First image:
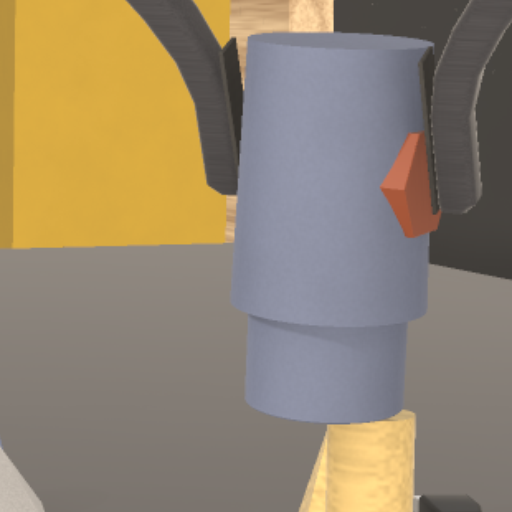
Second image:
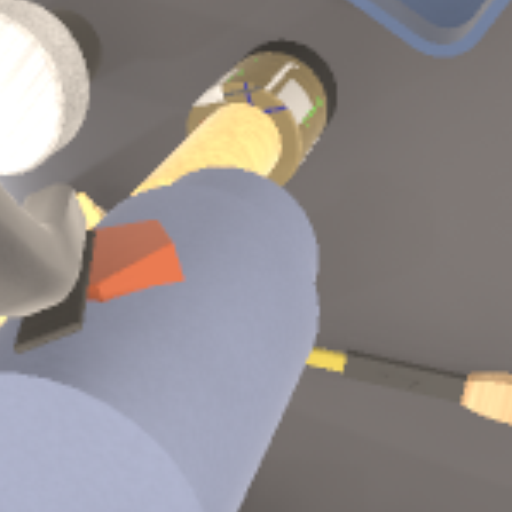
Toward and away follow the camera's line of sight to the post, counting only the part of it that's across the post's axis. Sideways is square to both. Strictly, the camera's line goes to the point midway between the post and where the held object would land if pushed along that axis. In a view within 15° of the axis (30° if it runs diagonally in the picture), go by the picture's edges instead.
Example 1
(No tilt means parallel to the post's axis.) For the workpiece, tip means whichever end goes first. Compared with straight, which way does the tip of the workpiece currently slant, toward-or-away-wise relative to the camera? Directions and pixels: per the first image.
Away from the camera

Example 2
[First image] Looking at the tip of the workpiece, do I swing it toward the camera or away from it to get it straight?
Toward

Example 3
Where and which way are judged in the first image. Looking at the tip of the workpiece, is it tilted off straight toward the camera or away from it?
Away

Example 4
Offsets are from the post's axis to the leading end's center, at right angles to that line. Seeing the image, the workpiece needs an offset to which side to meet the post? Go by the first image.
The right

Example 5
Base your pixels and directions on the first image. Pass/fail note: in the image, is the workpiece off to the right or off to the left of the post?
Off to the left

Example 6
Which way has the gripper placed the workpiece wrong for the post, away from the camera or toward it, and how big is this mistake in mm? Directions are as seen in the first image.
Toward the camera, 6.7 mm.

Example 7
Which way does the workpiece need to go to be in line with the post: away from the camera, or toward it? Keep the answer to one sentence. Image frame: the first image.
It needs to go away from the camera.

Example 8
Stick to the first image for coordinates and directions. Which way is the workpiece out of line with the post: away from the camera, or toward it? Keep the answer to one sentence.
It is out of line toward the camera.
